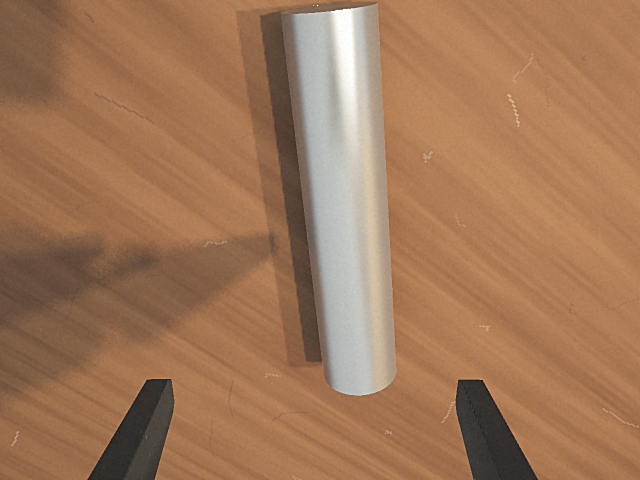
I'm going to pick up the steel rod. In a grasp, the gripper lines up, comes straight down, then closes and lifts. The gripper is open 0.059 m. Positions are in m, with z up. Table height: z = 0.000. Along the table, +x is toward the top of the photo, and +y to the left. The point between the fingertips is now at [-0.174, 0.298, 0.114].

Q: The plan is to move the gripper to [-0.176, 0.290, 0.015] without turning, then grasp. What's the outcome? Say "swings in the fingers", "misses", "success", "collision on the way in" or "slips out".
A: success
